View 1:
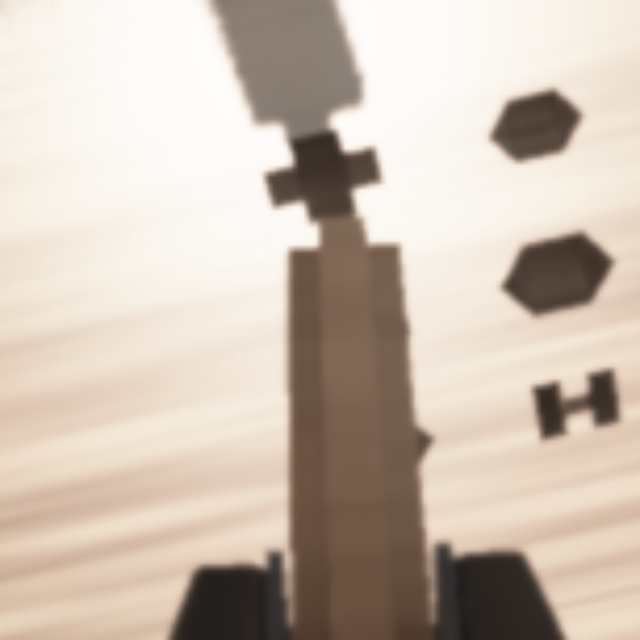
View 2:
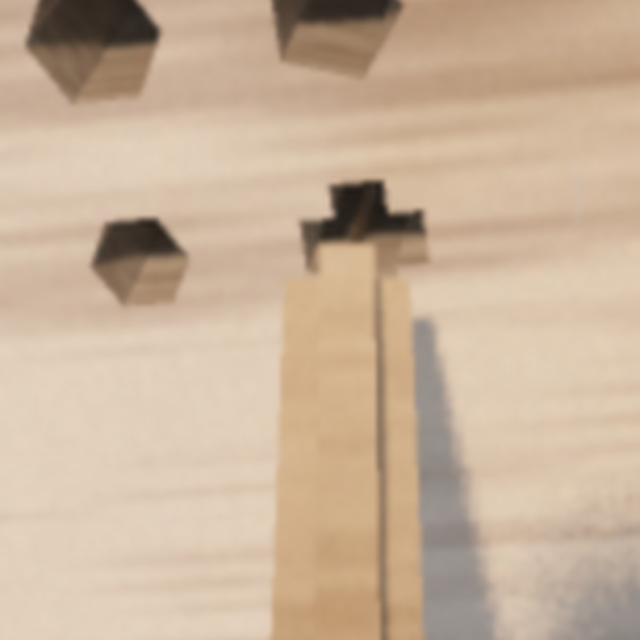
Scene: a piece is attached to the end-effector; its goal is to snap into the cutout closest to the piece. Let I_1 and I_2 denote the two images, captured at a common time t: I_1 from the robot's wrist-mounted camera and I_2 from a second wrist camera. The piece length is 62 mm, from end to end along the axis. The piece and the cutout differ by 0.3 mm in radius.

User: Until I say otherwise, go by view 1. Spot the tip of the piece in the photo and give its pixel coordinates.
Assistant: (344, 265)

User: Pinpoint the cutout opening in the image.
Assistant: (323, 177)

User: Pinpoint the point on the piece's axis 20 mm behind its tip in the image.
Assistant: (351, 416)

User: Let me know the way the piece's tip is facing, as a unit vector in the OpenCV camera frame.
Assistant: [-0.02, -0.62, 0.78]

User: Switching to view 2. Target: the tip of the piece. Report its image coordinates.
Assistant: (347, 299)

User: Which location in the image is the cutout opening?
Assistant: (364, 242)

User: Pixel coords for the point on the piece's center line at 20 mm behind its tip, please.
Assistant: (347, 471)

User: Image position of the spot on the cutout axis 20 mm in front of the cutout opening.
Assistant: (333, 354)

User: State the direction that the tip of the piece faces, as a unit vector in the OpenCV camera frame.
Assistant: [0.00, -0.73, 0.68]

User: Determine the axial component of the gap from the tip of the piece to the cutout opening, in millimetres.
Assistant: 10.8

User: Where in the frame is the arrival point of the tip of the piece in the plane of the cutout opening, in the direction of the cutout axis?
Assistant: (363, 242)

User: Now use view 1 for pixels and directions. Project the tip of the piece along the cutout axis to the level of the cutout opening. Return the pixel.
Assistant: (324, 177)

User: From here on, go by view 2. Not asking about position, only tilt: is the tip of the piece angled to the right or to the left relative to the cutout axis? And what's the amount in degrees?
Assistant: 9° left

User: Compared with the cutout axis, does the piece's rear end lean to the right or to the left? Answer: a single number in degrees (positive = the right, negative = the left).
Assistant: 9

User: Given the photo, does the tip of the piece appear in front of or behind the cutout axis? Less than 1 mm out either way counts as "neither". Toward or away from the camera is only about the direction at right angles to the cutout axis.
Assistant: neither

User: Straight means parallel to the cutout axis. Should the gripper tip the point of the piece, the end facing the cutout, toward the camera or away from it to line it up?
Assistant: Away from it

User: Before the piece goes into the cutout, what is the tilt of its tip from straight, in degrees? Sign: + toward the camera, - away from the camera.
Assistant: +8°

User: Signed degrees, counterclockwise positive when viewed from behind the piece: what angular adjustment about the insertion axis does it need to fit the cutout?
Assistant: +9
